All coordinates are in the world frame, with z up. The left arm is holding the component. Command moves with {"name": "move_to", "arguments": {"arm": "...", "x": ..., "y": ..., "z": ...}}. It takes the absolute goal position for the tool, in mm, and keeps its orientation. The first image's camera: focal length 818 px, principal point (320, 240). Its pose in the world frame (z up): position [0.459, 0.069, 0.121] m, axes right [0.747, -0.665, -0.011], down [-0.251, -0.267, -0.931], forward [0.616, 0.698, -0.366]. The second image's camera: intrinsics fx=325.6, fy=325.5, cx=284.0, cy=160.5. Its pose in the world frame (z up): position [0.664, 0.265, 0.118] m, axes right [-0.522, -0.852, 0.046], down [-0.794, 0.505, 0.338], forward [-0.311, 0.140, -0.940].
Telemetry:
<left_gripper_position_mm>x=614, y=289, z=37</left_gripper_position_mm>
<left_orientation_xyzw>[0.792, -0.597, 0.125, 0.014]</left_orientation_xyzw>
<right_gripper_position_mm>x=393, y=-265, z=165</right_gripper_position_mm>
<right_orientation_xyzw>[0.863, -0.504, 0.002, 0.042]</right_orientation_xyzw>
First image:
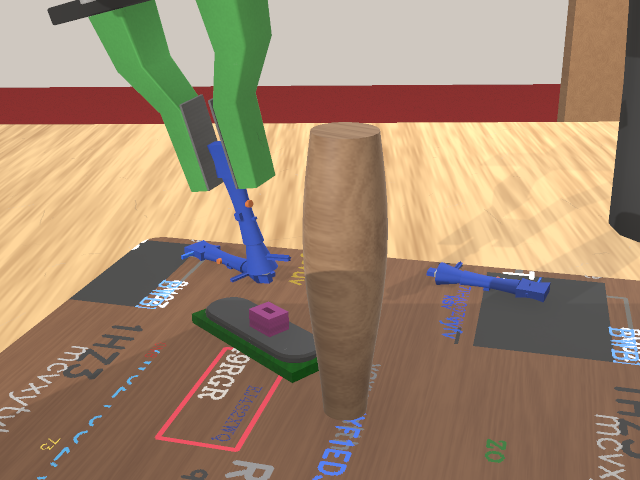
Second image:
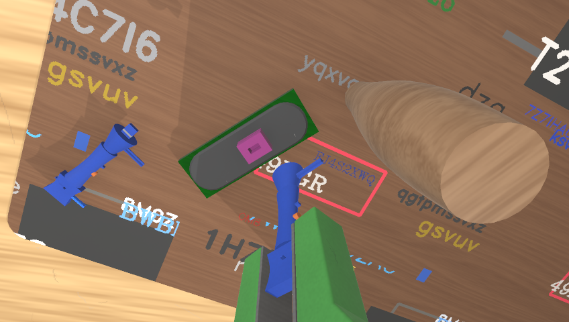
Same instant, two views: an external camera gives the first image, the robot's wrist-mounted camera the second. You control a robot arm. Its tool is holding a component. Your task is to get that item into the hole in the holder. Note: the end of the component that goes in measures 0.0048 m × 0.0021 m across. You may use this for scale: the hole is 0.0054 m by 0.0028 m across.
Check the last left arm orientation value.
[0.792, -0.597, 0.125, 0.014]
